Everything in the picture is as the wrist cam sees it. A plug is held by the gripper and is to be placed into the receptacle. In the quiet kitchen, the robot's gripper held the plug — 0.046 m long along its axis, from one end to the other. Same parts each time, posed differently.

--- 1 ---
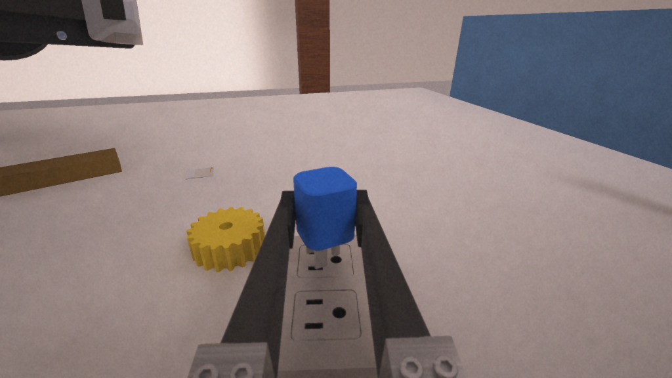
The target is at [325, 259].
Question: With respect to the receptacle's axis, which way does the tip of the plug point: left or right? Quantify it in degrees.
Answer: 0 degrees

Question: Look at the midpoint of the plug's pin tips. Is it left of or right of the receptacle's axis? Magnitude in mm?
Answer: Right, 0.1 mm
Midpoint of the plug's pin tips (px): [325, 256]
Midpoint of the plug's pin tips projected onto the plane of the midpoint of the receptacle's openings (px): [325, 262]

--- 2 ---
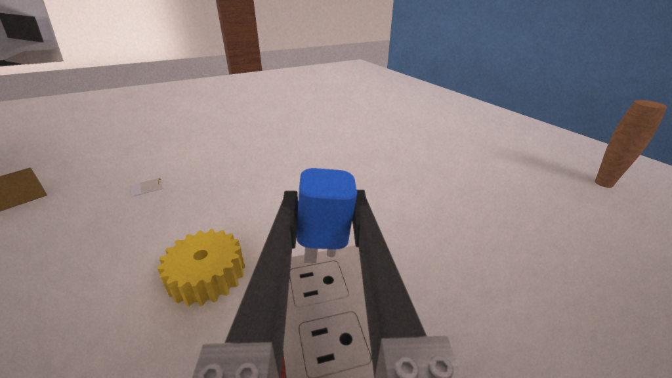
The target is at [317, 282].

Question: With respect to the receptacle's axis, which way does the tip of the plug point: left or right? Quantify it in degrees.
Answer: Left, 6 degrees

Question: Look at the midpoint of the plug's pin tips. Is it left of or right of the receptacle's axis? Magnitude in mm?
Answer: Right, 1.7 mm
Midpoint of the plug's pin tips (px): [320, 254]
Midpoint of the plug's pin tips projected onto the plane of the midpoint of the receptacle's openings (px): [320, 274]

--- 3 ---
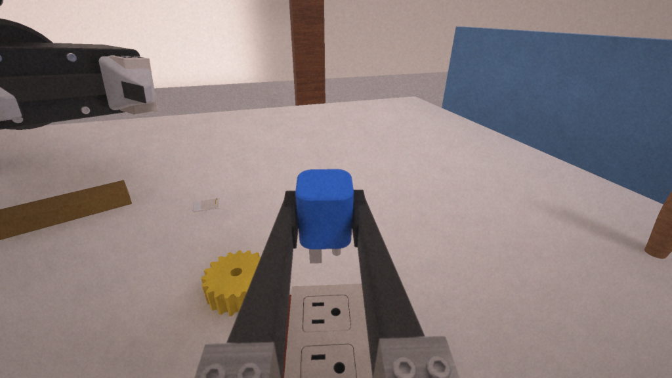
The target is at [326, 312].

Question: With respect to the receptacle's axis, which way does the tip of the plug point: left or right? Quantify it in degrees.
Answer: 0 degrees

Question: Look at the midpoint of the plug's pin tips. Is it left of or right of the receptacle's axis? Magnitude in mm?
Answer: Right, 0.2 mm
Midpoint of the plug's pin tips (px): [325, 253]
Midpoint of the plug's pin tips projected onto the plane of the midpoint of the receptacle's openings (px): [326, 314]

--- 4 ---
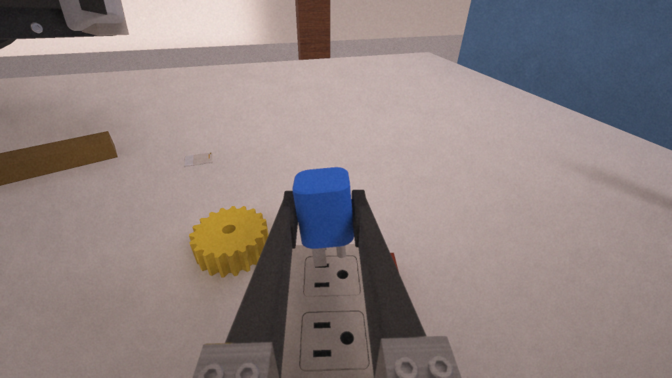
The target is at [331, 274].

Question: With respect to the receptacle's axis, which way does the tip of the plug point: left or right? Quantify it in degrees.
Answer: Right, 5 degrees

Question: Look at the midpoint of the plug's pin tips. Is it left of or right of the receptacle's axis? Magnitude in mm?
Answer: Left, 0.5 mm
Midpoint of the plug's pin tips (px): [330, 256]
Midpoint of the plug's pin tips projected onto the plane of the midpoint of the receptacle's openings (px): [330, 268]

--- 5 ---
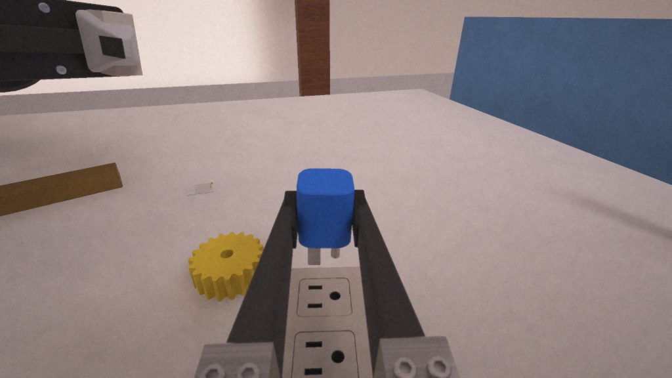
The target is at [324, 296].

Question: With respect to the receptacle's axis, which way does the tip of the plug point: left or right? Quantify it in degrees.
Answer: Left, 2 degrees

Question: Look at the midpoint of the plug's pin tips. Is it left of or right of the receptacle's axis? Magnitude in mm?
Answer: Right, 0.3 mm
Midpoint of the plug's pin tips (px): [324, 256]
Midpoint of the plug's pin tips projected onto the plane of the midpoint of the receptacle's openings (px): [324, 288]

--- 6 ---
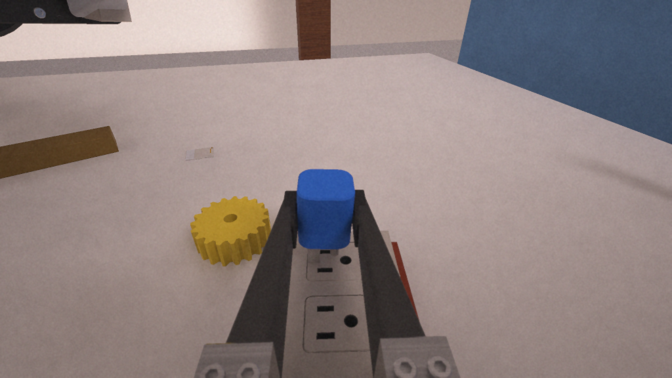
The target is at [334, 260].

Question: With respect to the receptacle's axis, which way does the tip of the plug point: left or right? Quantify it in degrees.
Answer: Left, 2 degrees

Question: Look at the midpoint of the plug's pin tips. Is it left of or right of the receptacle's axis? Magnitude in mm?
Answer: Left, 5.9 mm
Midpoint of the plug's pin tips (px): [323, 253]
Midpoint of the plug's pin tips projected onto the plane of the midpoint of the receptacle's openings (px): [323, 254]

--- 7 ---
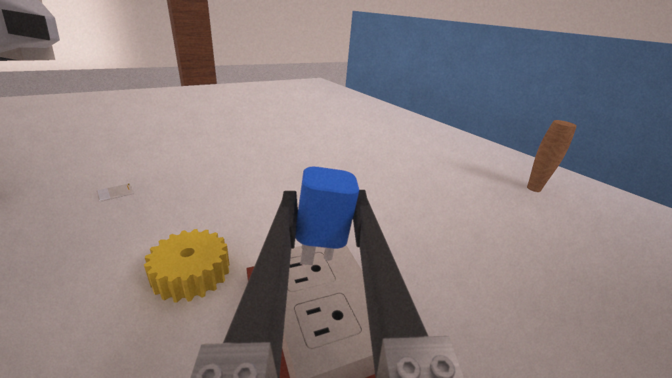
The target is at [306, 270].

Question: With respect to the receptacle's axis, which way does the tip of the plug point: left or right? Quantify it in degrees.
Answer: Left, 5 degrees

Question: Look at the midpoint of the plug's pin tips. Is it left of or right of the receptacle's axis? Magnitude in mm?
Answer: Right, 5.1 mm
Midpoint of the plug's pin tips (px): [316, 257]
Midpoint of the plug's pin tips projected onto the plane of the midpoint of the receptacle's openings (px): [314, 289]

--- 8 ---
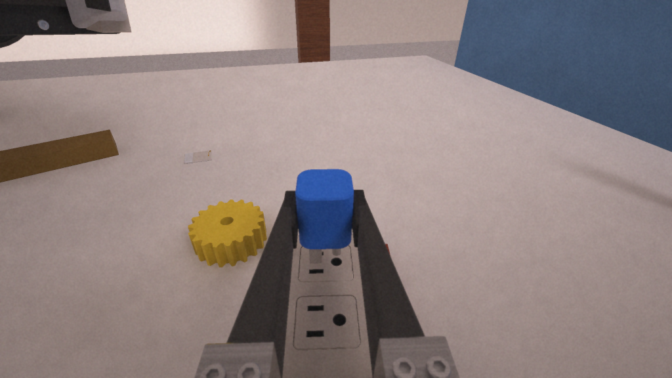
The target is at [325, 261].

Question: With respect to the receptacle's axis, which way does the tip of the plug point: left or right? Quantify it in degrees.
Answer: 0 degrees

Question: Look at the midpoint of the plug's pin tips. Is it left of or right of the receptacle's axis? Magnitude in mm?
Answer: 0.0 mm
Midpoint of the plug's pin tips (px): [325, 253]
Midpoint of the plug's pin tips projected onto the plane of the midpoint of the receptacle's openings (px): [325, 261]
